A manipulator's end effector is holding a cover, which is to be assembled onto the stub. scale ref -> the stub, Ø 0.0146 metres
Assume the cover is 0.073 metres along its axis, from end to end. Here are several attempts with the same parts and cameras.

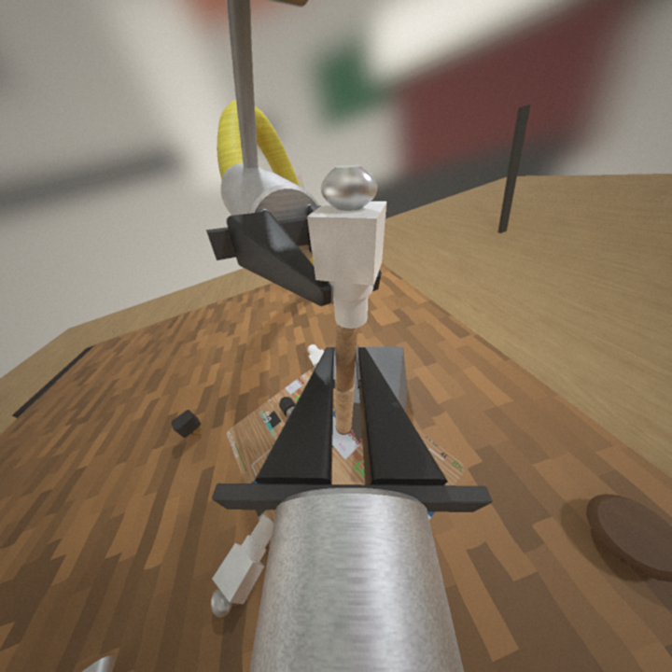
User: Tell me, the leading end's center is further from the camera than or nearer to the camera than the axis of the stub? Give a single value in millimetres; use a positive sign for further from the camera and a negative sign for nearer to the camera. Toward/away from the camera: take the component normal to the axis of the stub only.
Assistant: -4

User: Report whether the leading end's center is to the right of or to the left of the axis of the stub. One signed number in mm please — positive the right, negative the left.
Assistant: 3

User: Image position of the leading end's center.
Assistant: [351, 318]

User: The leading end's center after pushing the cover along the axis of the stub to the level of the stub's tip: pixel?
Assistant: [350, 328]

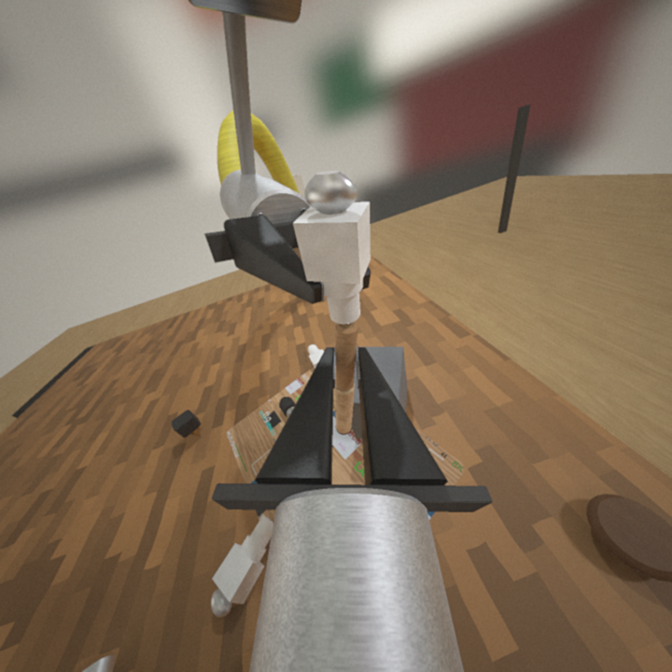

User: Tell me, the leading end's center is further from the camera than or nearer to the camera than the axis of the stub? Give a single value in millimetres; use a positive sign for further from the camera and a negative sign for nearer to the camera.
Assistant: 2

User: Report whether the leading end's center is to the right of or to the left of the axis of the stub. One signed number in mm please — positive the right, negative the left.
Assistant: -1

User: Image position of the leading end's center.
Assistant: [345, 314]

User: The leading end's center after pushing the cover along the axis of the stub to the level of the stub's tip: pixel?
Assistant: [344, 321]

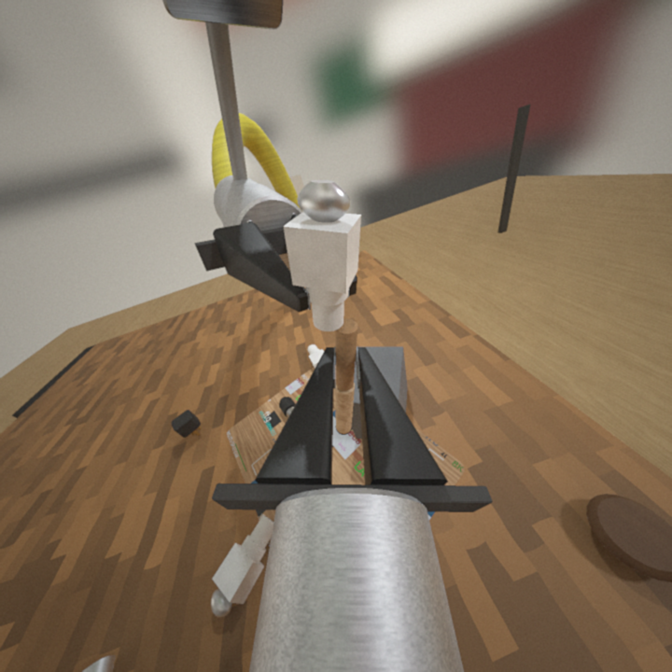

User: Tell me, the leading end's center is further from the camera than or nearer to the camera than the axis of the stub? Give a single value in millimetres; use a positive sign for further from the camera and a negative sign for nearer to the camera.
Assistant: -1

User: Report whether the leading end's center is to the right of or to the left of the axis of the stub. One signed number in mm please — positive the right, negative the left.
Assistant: -11

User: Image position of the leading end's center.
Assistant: [328, 321]

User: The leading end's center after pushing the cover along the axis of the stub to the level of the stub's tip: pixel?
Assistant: [328, 324]
